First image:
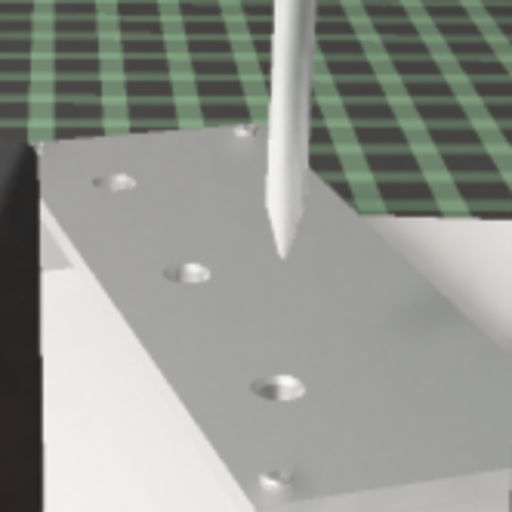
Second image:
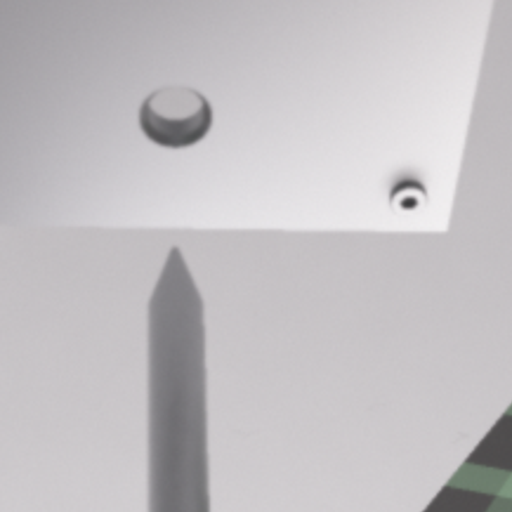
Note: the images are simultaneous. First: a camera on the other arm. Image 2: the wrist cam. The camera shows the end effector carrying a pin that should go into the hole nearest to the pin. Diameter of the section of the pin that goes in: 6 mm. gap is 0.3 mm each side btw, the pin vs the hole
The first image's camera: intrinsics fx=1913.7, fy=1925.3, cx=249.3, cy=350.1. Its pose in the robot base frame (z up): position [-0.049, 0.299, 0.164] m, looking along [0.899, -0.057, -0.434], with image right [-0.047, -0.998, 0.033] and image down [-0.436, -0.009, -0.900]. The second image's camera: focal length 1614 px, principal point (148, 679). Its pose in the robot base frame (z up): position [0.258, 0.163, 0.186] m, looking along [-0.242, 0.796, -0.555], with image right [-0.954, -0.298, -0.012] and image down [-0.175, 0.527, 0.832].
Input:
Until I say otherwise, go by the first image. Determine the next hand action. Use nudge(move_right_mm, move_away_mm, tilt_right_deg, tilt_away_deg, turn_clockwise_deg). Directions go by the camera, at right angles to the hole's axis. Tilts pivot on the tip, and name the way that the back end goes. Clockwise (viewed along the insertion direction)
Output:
nudge(0.0, 0.0, 0, 1, 0)
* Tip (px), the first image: (283, 257)
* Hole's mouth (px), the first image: (277, 387)
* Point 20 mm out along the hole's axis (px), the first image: (282, 271)
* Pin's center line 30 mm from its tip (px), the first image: (292, 68)
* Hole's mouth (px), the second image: (175, 117)
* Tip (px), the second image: (175, 249)
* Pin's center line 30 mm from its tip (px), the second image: (177, 458)
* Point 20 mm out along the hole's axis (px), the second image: (175, 234)
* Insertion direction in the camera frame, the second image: [0.01, -0.83, 0.55]
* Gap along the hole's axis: 22.3 mm
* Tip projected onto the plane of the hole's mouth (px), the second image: (175, 117)
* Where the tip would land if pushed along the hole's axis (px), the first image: (277, 387)
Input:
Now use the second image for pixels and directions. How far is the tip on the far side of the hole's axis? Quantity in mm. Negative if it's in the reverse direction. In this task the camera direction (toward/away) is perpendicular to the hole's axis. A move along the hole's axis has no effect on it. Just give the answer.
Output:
0.0
